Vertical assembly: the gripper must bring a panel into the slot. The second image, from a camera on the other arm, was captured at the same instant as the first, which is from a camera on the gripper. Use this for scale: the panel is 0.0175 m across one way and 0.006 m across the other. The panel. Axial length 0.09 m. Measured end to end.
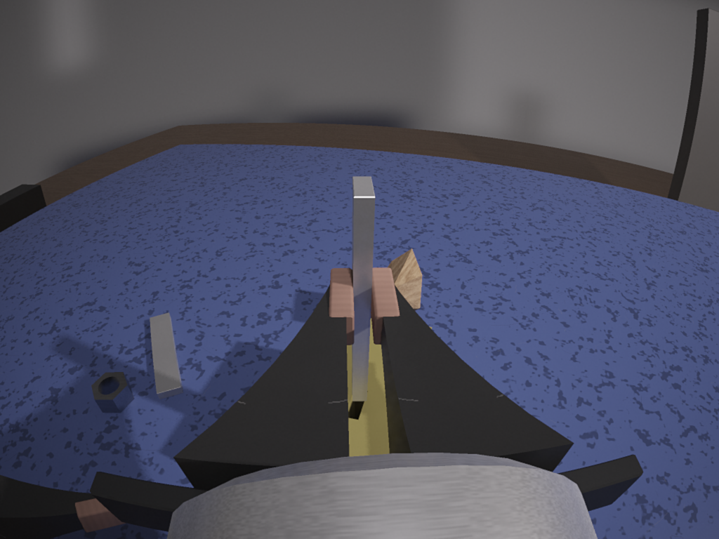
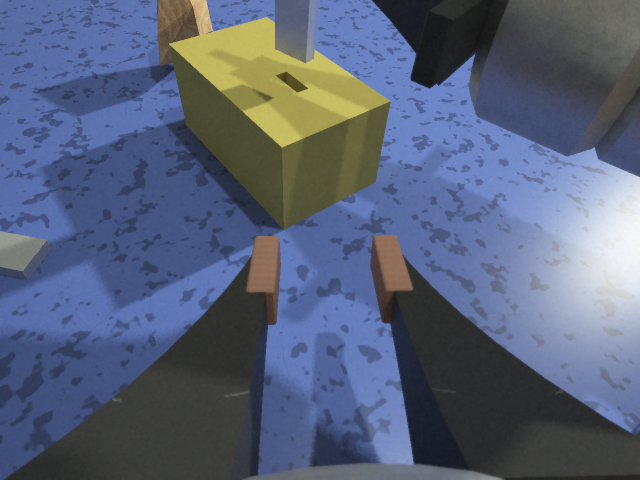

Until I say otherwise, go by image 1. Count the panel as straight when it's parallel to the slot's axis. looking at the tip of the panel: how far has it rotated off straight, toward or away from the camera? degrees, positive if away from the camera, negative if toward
+1.9°

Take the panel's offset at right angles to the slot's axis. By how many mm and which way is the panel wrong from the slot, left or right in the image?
1.2 mm right

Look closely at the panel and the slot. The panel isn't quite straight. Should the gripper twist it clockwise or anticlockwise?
clockwise

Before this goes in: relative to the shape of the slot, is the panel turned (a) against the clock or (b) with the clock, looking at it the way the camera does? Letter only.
a

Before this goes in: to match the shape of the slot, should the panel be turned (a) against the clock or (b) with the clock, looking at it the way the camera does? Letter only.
b
